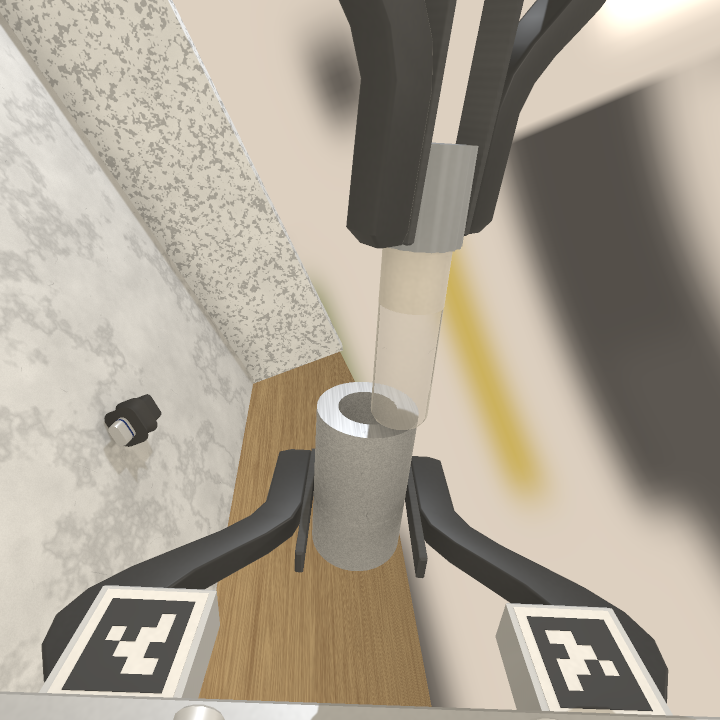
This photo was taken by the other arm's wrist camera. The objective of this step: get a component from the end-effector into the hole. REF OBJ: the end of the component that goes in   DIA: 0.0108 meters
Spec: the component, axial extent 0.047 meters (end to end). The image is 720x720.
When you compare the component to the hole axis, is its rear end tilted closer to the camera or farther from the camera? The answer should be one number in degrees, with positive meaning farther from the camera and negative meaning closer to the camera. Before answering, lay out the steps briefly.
Tip at [398, 414]
30 mm back along its center line: [416, 259]
If it were straight, that would be at [420, 258]
The difference has a component of 1.3 px closer to the camera
At about 1.41 px/mm, that's 1.3 / 1.41 = 0.9 mm
Its rear end leans asin(0.9 / 30) = 2° that way, so its tip points farther from the camera
Answer: -2

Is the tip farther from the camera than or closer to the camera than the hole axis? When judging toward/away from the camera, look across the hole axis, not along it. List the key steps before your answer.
Tip at [398, 414], hole at [367, 407]
Gap along the axis ≈ 1.1 mm
Pushed straight in, it lands at [397, 419]
Its miss has a component of 8.4 px closer to the camera
Scale that way ≈ 2.8 px/mm
Offset = 8.4 / 2.8 = 3.0 mm
Answer: Closer

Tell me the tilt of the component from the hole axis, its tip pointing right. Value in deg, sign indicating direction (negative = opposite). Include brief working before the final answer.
Tip at [398, 414]
30 mm back along its center line: [416, 259]
If it were straight, that would be at [420, 258]
The difference has a component of 4.3 px left
At about 6.29 px/mm, that's 4.3 / 6.29 = 0.7 mm
Its rear end leans asin(0.7 / 30) = 1° that way, so its tip points right
Answer: +1

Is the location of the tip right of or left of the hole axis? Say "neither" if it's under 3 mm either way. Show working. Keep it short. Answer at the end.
Tip at [398, 414], hole at [367, 407]
Gap along the axis ≈ 1.1 mm
Pushed straight in, it lands at [397, 419]
Its miss has a component of 31.2 px right
Scale that way ≈ 5.09 px/mm
Offset = 31.2 / 5.09 = 6.1 mm
Answer: Right

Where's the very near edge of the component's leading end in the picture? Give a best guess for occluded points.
[397, 429]

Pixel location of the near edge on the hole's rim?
[364, 424]

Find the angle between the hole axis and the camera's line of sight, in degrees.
57

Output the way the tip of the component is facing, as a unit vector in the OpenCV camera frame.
[-0.05, 0.88, 0.47]
